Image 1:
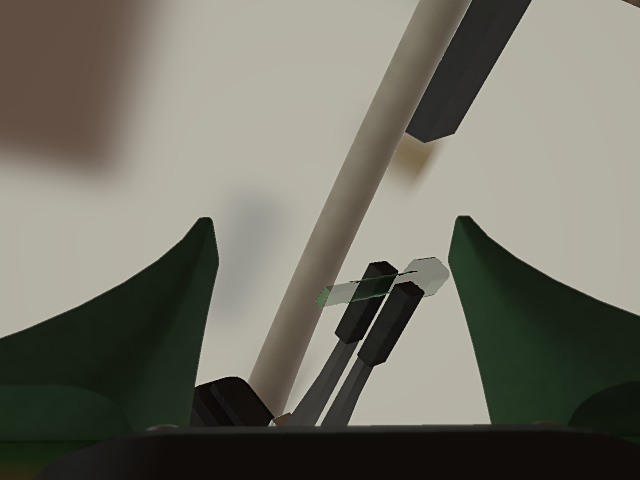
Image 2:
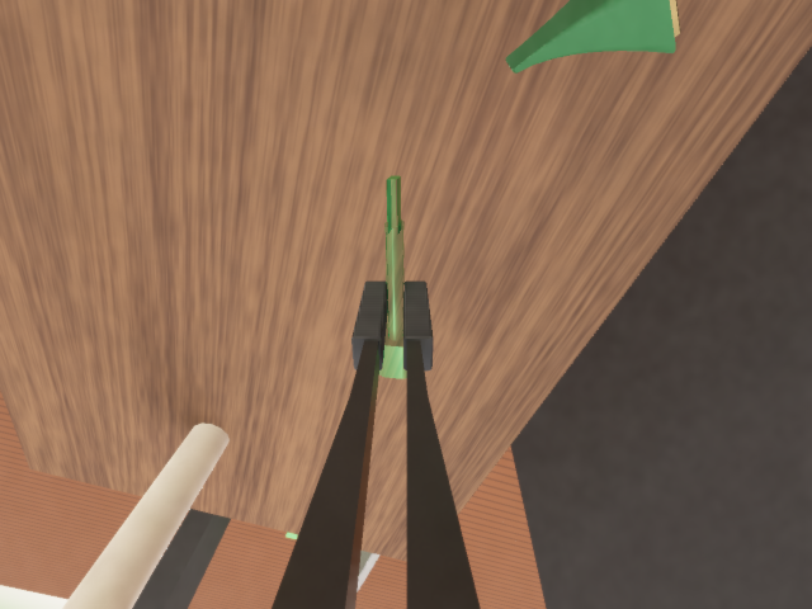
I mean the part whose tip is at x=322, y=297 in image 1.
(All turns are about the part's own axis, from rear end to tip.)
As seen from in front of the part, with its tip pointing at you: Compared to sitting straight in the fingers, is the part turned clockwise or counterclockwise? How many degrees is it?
10 degrees clockwise
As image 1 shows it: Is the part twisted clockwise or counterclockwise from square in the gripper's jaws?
clockwise
